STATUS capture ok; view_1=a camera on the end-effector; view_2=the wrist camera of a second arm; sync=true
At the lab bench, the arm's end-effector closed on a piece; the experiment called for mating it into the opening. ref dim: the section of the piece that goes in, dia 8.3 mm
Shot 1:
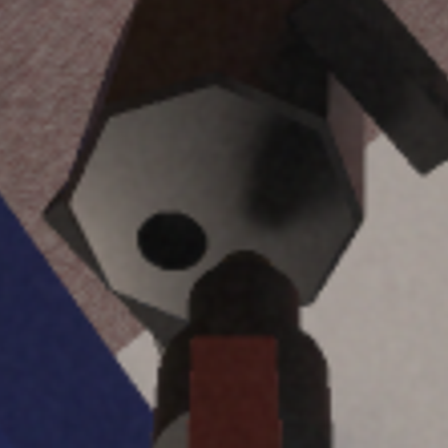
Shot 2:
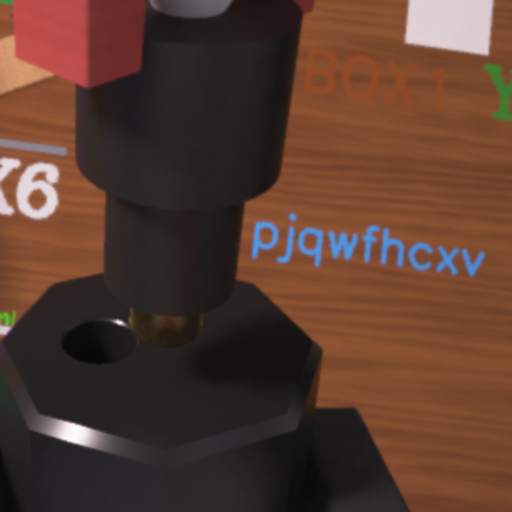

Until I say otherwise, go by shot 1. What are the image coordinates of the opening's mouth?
x=172, y=241
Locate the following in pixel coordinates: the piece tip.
x=244, y=274
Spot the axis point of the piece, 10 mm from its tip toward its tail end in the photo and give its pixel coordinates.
x=244, y=320
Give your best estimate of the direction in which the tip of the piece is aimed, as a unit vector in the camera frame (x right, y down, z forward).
[0.01, -0.59, 0.80]
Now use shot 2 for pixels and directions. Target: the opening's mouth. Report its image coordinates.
x=99, y=340
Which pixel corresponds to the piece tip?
x=165, y=326
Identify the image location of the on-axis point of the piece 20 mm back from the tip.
x=176, y=172
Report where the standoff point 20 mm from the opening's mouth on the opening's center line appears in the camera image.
x=98, y=198
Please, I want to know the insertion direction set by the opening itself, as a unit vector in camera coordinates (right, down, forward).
[0.00, 0.89, 0.46]
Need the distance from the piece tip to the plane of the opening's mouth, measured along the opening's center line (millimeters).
7.2 mm
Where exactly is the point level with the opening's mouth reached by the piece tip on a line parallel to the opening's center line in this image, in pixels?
x=164, y=376
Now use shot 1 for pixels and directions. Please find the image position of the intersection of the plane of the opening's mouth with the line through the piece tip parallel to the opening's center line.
x=248, y=244
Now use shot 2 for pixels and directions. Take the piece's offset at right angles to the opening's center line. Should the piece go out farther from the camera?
Yes
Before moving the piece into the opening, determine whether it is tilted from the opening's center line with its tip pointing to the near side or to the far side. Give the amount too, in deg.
Far side, 4 degrees
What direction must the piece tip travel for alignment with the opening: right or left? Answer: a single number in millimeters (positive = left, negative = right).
7.9
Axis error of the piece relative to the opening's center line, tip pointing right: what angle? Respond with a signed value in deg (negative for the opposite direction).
-2
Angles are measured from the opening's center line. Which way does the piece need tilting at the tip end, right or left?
Right
